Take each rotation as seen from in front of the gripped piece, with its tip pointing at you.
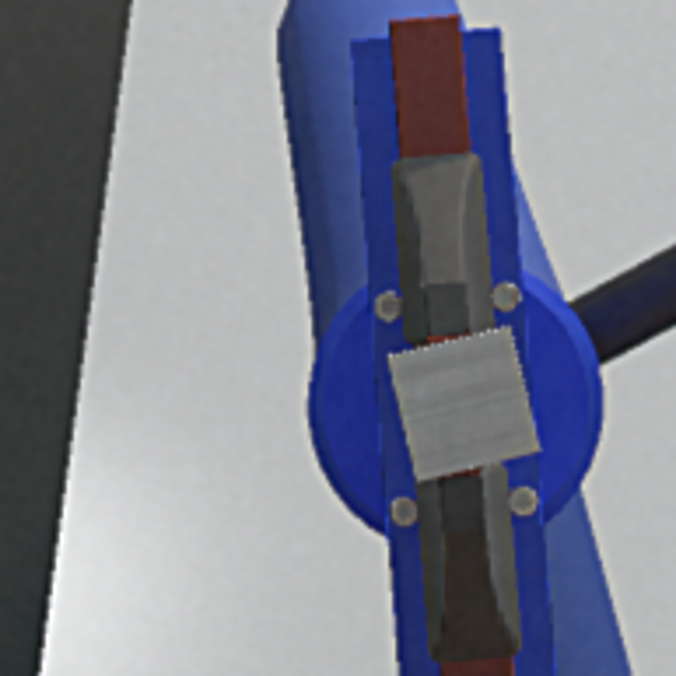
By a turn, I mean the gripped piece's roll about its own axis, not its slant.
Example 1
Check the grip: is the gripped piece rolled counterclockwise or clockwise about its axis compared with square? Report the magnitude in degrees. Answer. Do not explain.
9.0° counterclockwise

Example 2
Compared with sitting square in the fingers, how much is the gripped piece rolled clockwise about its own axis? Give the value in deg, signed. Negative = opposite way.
-9.0
